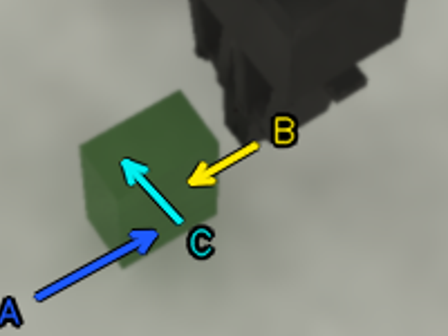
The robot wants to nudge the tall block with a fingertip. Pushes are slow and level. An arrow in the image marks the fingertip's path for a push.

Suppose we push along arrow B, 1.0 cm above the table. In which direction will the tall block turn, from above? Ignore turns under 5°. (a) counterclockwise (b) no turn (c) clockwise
b
